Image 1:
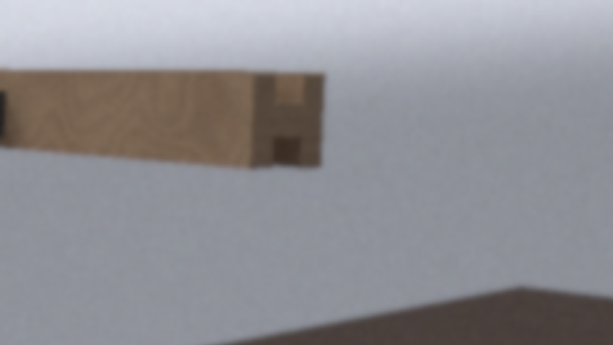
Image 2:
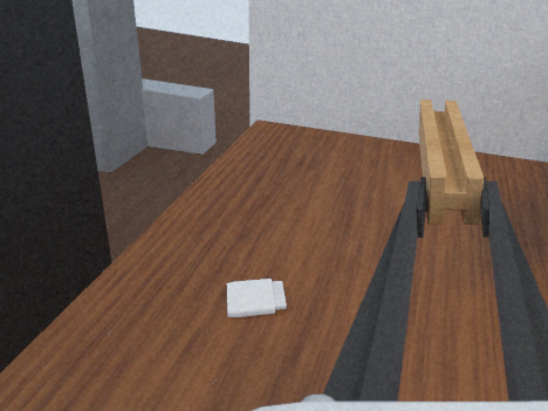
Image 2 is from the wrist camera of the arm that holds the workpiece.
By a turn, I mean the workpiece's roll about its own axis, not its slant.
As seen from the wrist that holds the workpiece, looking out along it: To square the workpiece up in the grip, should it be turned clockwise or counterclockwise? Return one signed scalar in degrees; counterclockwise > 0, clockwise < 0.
3.9
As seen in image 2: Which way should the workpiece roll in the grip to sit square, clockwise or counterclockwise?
Counterclockwise
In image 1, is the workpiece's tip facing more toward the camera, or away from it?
Toward
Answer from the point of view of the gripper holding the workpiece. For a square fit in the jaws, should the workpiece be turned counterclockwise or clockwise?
Counterclockwise
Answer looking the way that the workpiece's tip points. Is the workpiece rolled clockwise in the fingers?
Yes
